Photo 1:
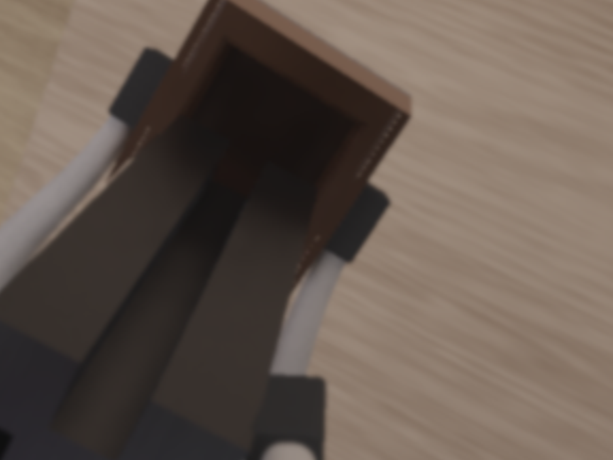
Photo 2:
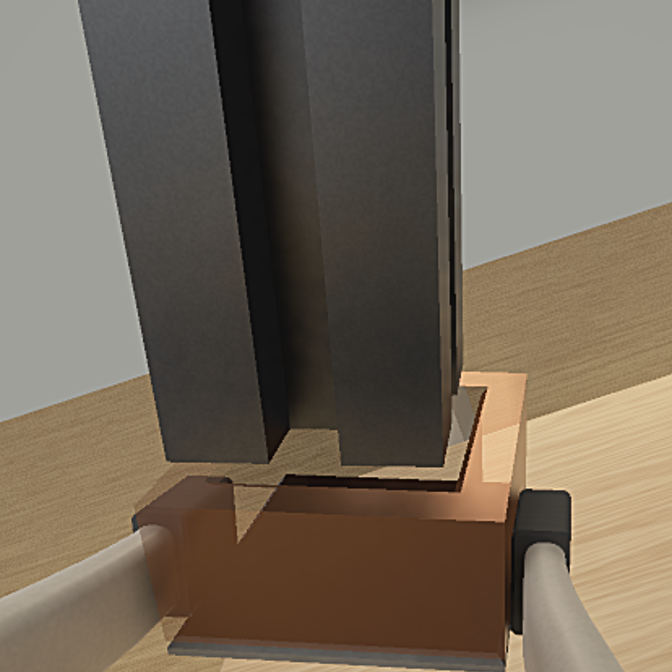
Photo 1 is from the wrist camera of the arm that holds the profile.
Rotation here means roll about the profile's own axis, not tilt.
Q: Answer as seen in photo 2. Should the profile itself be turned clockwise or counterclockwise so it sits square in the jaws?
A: Counterclockwise
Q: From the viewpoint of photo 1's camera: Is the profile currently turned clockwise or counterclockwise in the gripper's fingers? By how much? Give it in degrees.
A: Clockwise, 27 degrees
